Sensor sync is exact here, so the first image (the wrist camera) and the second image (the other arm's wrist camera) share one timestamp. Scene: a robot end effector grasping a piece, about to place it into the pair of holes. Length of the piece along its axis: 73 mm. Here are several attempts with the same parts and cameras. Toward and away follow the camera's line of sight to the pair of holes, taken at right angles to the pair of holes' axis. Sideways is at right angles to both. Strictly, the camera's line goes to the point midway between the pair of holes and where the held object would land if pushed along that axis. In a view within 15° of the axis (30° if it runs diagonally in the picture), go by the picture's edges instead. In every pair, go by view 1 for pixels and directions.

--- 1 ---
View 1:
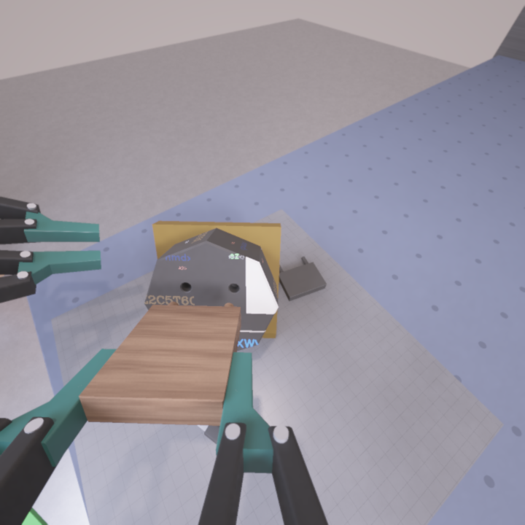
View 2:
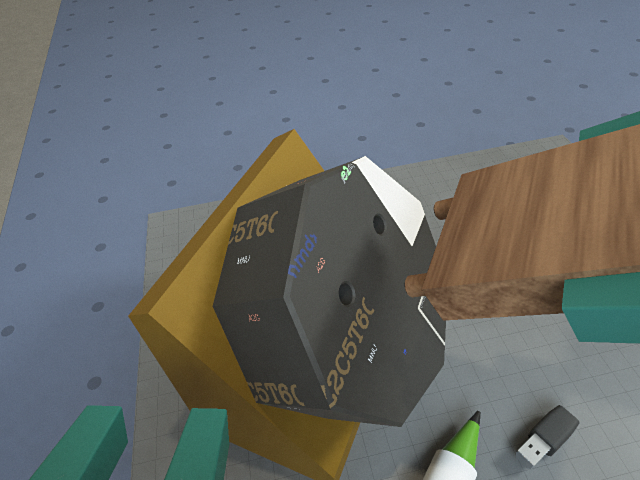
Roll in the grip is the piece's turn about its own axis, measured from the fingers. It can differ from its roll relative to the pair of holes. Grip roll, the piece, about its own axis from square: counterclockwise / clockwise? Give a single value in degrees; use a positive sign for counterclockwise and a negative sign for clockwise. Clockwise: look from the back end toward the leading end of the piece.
0.0
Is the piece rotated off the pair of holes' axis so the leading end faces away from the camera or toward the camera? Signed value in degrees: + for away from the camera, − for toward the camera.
0.0
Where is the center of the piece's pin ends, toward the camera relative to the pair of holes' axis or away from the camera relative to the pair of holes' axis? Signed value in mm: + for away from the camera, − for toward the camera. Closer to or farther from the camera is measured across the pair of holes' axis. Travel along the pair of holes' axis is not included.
0.0
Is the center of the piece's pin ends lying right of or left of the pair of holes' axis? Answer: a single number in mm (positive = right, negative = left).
0.0

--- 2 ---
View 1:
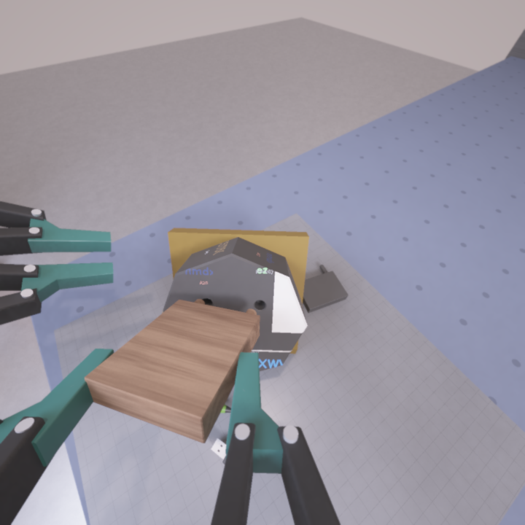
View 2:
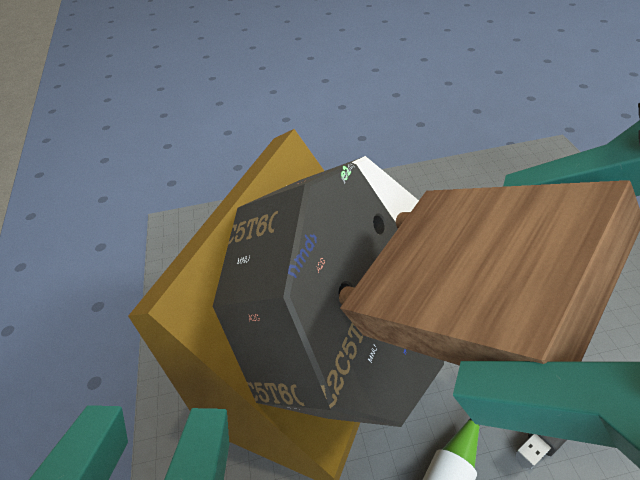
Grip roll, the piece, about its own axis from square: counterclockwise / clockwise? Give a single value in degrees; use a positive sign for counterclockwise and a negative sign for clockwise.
0.1
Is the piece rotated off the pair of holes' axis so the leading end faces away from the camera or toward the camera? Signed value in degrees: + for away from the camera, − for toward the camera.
-4.9
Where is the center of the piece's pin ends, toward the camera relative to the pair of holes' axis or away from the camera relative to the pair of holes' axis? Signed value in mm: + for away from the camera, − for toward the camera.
-1.4
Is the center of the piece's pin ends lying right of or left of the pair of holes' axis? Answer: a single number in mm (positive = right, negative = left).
-4.4

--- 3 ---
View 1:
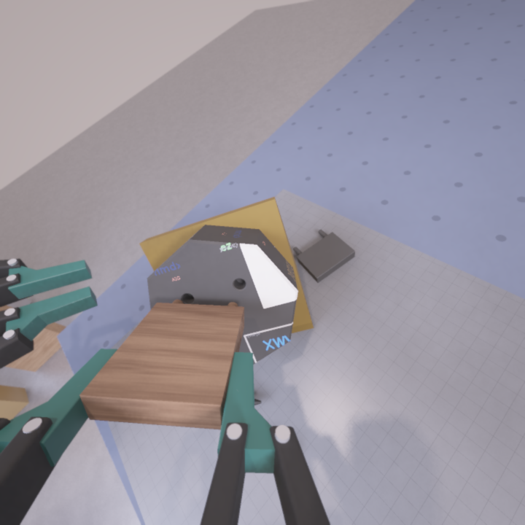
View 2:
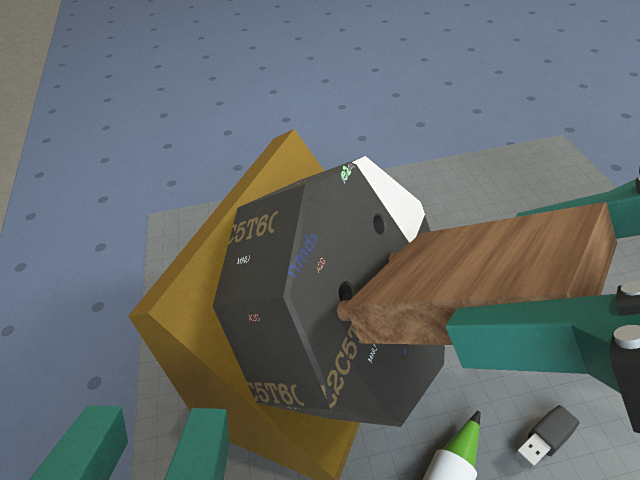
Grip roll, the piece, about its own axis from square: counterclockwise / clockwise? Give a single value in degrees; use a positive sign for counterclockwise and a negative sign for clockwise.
0.0
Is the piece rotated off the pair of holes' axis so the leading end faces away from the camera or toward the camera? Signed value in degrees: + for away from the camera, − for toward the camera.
-1.9
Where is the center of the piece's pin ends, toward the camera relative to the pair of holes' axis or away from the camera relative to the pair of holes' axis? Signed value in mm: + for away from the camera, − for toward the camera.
10.1
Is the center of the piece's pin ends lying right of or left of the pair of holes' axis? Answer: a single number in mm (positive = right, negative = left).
-1.1
